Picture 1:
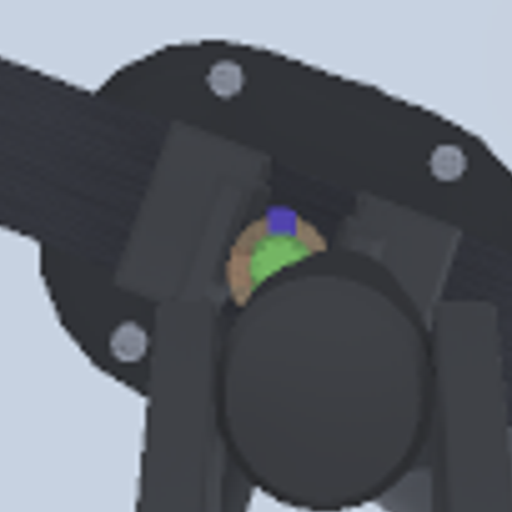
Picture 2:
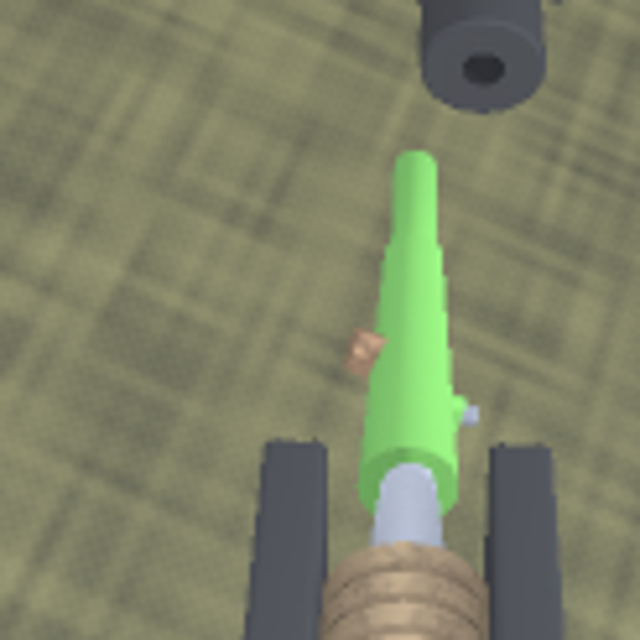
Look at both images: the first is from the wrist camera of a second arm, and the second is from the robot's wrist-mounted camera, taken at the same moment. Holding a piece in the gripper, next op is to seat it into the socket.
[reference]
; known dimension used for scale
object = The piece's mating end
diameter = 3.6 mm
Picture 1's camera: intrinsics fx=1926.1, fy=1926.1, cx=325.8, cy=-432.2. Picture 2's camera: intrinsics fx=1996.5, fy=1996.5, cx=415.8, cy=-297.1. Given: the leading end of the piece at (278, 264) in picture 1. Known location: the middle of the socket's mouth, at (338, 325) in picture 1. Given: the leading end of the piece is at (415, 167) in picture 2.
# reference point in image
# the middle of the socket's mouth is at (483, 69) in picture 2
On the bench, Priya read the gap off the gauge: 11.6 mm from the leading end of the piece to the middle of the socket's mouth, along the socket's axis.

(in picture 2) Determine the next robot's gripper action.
Tilt the piece's tail end 10° to the far side, pivoting on its tip. Shift the piece 6.1 mm right. Then guide it straight in.
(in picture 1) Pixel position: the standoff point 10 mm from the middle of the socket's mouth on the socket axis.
(343, 302)
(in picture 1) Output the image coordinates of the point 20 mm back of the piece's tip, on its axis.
(279, 267)
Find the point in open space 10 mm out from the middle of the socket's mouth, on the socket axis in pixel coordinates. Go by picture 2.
(486, 149)
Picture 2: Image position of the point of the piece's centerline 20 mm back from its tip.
(411, 322)
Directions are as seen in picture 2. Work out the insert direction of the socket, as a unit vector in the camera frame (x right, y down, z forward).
[0.00, -0.53, 0.85]
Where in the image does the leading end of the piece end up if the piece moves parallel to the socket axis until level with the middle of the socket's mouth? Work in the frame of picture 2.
(415, 74)
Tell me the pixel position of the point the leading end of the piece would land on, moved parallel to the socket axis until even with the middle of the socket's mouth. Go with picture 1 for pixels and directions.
(267, 288)
